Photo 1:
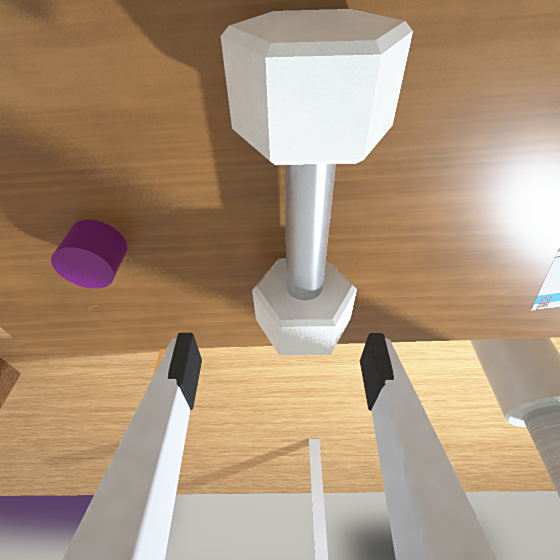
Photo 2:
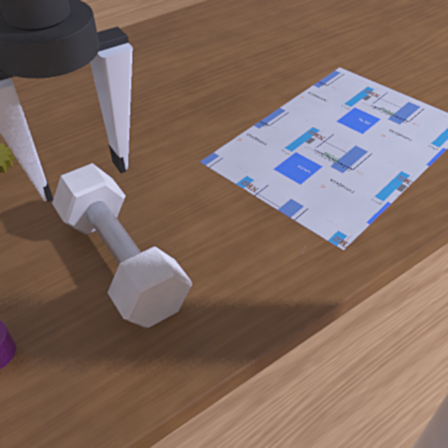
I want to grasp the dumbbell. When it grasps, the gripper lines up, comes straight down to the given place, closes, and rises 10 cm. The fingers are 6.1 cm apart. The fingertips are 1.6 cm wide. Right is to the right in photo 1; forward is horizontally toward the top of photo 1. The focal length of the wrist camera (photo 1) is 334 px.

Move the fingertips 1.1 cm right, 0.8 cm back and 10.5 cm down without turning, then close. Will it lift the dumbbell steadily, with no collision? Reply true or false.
true

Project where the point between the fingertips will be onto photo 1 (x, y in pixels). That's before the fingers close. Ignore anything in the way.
(299, 204)

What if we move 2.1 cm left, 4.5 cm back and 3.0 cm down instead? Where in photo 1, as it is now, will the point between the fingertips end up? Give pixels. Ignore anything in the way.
(240, 343)

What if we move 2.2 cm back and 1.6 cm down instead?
(280, 343)

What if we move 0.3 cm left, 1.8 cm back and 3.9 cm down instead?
(274, 298)

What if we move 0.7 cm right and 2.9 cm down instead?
(296, 288)
